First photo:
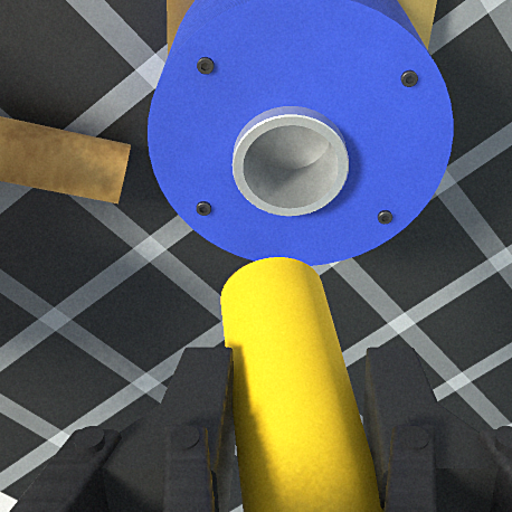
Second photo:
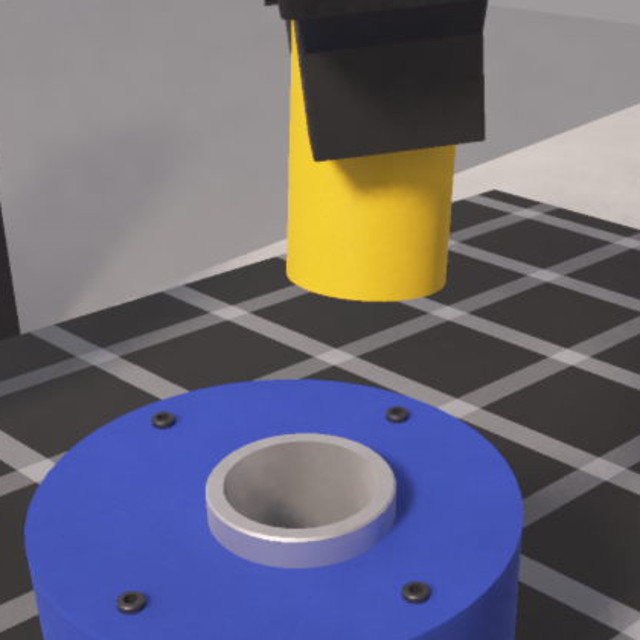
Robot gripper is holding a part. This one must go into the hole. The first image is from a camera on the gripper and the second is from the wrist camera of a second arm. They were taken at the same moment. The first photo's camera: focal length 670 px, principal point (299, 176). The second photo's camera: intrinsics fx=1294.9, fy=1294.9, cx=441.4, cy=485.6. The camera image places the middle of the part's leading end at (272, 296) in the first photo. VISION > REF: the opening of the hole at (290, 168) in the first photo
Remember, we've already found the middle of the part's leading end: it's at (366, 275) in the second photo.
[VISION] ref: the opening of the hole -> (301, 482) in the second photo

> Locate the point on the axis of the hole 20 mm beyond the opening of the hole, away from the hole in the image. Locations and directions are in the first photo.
(292, 207)

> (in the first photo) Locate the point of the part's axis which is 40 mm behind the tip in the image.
(302, 450)

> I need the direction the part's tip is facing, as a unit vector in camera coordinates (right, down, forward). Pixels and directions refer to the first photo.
[-0.17, -0.56, 0.81]

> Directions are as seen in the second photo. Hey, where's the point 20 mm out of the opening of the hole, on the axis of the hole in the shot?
(296, 380)

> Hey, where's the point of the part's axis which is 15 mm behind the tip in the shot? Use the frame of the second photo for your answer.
(371, 175)

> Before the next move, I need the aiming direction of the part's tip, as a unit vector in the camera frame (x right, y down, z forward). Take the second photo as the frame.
[-0.07, 0.89, 0.44]

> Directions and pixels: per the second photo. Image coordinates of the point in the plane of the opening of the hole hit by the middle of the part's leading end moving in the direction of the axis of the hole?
(368, 496)

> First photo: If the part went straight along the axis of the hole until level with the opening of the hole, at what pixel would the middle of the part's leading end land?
(271, 202)

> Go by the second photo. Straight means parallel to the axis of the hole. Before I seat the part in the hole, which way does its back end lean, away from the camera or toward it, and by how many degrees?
Away from the camera, by 8.1 degrees.

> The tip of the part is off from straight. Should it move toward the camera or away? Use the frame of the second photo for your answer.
away

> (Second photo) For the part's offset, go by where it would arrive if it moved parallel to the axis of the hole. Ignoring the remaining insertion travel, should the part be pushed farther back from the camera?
Yes.

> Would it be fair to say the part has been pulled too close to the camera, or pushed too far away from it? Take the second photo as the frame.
pulled

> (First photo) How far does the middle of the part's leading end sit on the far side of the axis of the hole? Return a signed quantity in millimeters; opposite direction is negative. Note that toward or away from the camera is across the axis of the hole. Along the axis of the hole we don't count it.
10.9
